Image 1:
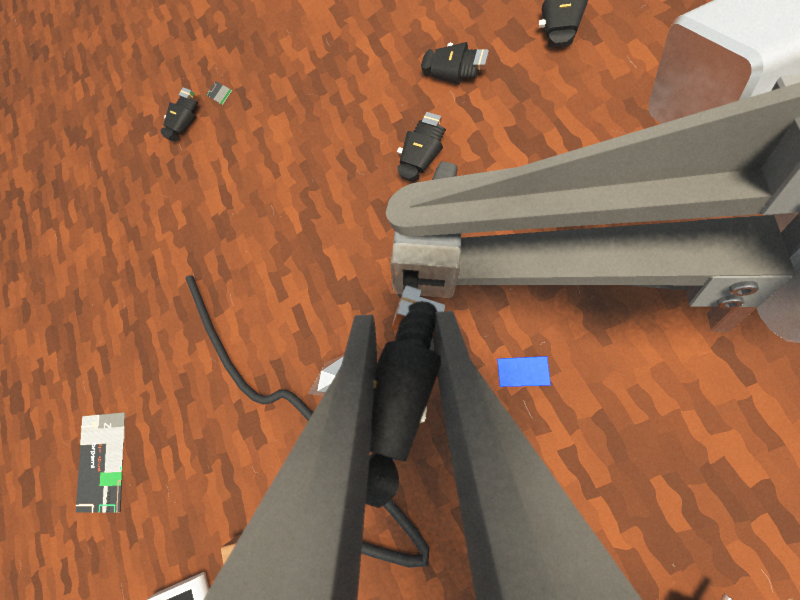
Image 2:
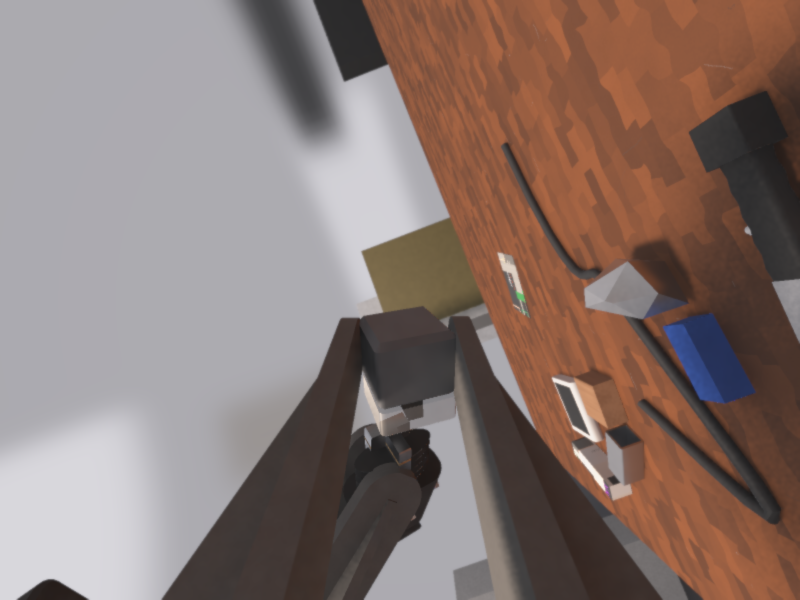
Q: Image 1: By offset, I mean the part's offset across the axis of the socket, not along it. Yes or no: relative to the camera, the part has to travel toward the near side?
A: No

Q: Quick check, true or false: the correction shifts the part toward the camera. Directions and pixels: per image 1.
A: False

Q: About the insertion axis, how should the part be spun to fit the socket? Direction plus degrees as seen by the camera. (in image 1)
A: CCW 11°

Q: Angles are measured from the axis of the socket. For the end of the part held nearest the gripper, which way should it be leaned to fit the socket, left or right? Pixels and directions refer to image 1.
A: right
